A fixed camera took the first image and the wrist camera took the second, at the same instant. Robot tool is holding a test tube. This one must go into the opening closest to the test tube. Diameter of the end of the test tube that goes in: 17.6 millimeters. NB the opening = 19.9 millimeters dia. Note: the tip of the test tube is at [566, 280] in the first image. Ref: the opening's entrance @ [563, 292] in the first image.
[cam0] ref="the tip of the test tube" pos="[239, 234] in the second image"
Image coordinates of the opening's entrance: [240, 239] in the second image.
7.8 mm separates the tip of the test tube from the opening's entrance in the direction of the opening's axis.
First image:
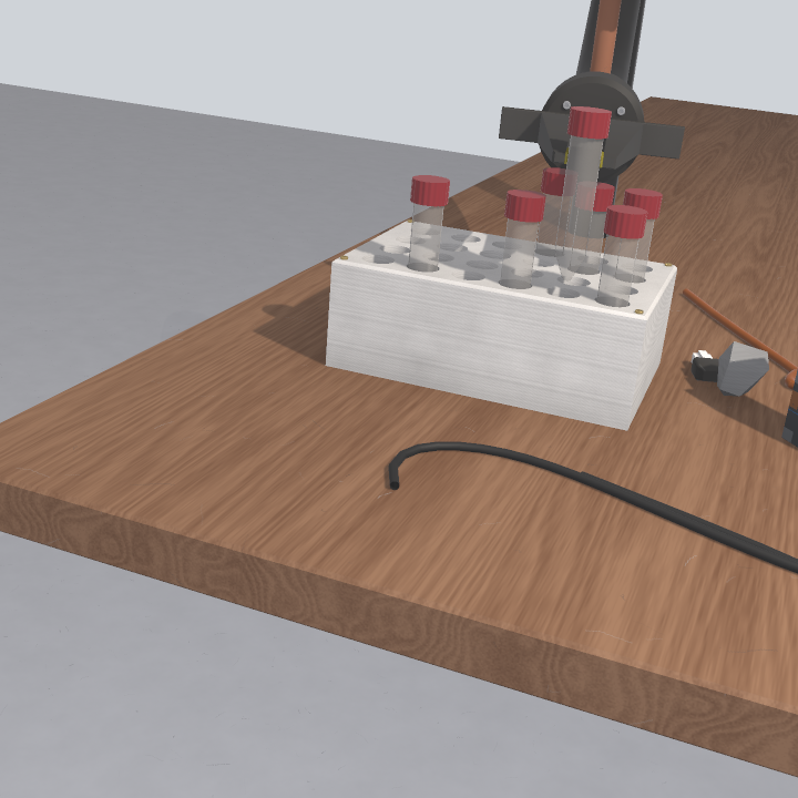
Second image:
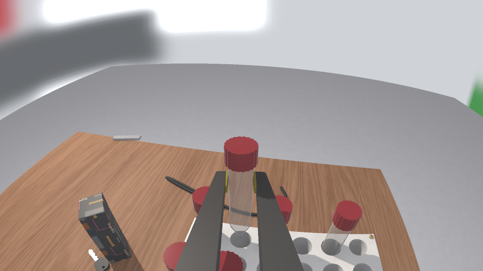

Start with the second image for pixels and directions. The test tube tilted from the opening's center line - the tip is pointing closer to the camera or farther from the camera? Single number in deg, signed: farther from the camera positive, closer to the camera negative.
0

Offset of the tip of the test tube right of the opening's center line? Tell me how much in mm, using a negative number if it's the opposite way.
-0.8

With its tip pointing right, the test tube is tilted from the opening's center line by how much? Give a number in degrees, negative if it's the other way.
0

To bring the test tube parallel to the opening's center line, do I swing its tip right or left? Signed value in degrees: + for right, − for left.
0
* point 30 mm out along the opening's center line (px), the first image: [570, 241]
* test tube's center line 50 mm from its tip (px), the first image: [579, 192]
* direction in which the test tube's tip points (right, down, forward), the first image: [-0.08, 0.92, 0.38]
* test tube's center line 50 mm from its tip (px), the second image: [240, 195]
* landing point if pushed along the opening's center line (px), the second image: [239, 238]
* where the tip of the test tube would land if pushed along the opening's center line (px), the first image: [564, 293]

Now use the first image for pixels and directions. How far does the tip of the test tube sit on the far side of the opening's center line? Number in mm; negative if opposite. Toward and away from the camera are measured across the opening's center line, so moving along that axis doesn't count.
-0.5

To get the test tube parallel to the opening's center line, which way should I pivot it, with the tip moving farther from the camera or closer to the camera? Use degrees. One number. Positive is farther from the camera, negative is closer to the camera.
0

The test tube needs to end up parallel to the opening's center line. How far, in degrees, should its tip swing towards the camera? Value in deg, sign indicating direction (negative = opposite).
0
